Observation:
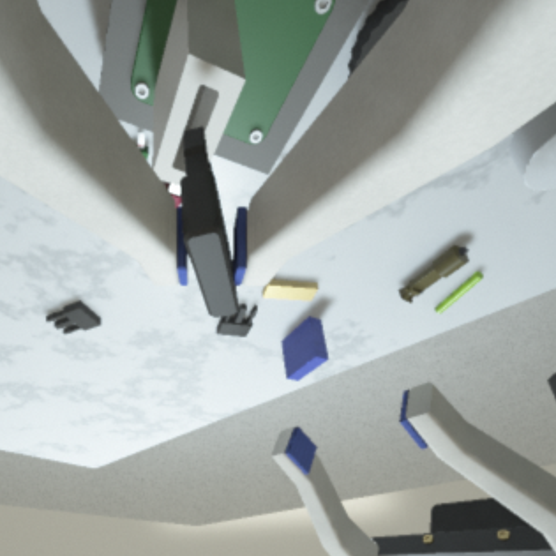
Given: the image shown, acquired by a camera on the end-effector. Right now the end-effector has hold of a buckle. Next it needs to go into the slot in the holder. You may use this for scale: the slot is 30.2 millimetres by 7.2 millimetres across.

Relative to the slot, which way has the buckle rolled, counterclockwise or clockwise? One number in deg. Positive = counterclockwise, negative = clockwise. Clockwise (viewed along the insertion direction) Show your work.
Across its tip, its midline runs from (192, 173) to (212, 168)
Matched to the slot, that would run from (193, 168) to (212, 174)
So it's rolled about 34° counterclockwise
Final answer: 34

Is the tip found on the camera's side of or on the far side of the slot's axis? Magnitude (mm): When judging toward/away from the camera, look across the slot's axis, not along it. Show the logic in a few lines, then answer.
Tip at (202, 171), slot at (193, 133)
Gap along the axis ≈ 27.2 mm
Pushed straight in, it lands at (200, 118)
Its miss has a component of 14.2 px towards the camera
Scale that way ≈ 3.01 px/mm
Offset = 14.2 / 3.01 = 4.7 mm
Final answer: 4.7 mm to the camera's side

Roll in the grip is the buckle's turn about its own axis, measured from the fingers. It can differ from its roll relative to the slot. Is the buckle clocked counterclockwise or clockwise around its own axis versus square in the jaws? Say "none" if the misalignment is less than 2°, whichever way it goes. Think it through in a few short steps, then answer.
Across its tip, its midline runs from (192, 173) to (212, 168)
Square in the fingers, that would run from (192, 171) to (212, 170)
So it's rolled about 13° counterclockwise
Final answer: Counterclockwise

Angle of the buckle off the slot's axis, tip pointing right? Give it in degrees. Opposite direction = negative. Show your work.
Tip at (202, 171)
30 mm back along its center line: (210, 241)
If it were straight, that would be at (206, 242)
The difference has a component of 4.3 px right
At about 3.56 px/mm, that's 4.3 / 3.56 = 1.2 mm
Its rear end leans asin(1.2 / 30) = 2° that way, so its tip points left
Final answer: -2

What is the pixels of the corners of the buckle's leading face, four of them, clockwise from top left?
(181, 131), (203, 125), (220, 204), (201, 208)

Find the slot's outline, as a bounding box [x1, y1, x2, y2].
[171, 83, 220, 173]
